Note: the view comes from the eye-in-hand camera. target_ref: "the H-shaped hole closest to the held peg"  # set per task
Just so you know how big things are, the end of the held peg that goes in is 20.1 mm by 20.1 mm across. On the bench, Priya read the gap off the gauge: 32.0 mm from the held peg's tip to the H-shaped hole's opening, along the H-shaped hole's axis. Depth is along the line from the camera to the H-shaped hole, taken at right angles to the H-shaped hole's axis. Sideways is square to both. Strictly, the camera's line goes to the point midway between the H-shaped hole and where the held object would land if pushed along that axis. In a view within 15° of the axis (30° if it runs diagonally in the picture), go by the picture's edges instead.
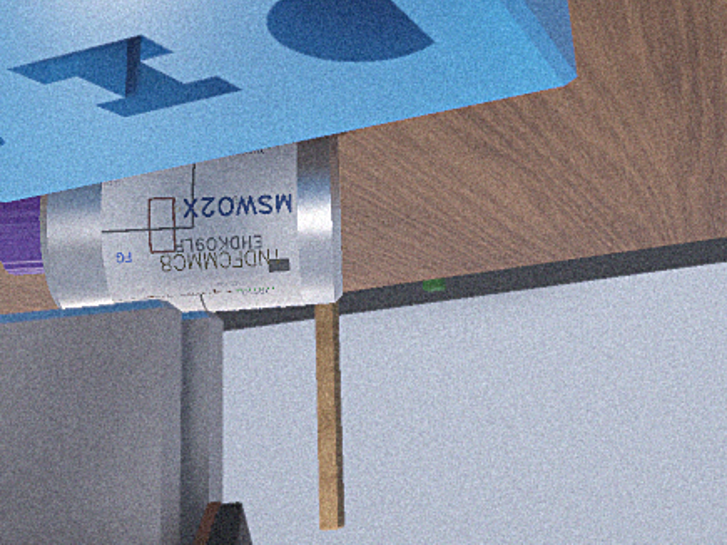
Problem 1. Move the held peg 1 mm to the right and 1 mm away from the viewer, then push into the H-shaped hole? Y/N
No. Tilt the held peg's back end 2° toward the viewer, pivoting on its tip. Turn it 18° anticlockwise, as seen from its back end. Then make that move, and slide it straight in.

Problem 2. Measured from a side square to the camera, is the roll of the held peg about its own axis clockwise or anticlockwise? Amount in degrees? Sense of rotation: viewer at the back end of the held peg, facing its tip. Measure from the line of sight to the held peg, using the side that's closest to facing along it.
24° anticlockwise

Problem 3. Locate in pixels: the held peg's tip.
[114, 313]

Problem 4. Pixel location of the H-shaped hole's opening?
[132, 80]

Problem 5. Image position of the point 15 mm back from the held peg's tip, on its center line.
[110, 439]

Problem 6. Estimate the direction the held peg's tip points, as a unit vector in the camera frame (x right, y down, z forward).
[-0.10, -0.96, 0.27]

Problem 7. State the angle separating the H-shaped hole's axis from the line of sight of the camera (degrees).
67

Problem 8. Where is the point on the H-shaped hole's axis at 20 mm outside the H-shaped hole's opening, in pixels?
[125, 221]

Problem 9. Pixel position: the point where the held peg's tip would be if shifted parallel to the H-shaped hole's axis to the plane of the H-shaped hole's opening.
[126, 77]

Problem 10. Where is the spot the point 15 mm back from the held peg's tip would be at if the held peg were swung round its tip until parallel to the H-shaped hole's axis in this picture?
[107, 439]
